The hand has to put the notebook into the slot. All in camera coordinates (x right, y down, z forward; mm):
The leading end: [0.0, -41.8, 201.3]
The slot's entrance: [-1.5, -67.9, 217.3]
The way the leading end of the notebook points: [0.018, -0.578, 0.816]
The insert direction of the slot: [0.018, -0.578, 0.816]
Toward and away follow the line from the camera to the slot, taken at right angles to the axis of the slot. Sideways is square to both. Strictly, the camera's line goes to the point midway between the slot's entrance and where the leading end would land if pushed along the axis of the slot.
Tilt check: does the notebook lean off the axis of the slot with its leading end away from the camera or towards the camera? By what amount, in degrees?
0.0 degrees

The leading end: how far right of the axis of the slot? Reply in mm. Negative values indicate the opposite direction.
3

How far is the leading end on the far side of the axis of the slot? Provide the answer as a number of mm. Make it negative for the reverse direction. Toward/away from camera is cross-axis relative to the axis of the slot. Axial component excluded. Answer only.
12
